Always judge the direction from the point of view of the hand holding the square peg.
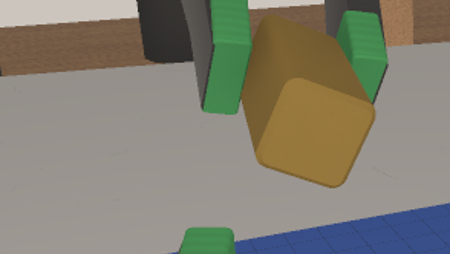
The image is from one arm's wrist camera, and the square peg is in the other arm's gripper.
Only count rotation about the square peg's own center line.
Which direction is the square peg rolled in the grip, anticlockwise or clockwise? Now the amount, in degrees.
14° anticlockwise
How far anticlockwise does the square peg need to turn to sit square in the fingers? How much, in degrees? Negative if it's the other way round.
-14
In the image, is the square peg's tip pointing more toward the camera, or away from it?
Toward
